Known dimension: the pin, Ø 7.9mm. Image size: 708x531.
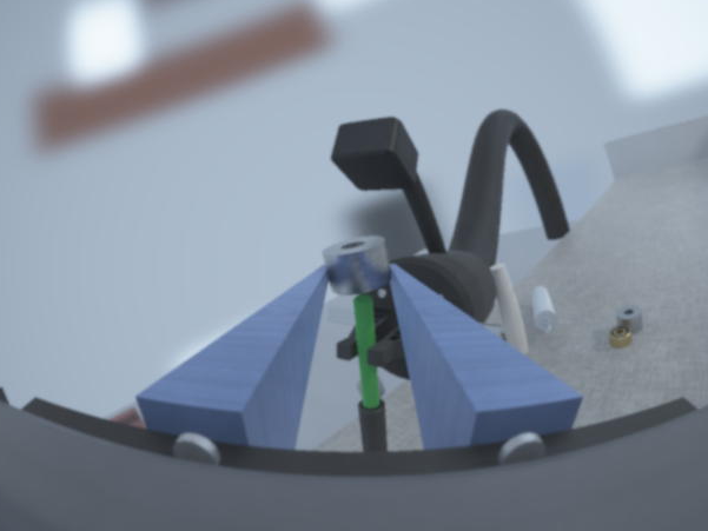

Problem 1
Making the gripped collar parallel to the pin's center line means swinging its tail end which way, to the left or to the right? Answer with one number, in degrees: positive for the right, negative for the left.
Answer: 7
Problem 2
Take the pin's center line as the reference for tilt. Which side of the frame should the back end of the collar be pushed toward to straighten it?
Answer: Right
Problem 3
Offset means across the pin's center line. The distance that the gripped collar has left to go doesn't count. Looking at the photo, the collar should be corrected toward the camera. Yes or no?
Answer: Yes
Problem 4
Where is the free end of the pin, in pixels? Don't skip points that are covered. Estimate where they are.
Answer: [362, 297]
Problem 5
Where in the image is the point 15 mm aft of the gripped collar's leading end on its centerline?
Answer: [353, 248]
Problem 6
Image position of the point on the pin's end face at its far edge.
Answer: [362, 294]
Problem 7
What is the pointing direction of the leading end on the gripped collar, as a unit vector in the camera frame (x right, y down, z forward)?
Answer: [0.21, 0.94, 0.28]
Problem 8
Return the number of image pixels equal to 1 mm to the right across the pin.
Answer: 2.4
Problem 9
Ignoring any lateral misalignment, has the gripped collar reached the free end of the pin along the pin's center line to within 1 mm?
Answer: No
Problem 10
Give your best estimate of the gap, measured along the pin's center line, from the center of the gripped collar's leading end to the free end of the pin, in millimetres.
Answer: 5.1 mm
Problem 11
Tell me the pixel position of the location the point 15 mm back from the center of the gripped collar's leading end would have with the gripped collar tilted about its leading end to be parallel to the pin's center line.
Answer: [358, 247]
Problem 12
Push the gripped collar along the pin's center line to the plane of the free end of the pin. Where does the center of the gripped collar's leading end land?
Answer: [362, 294]
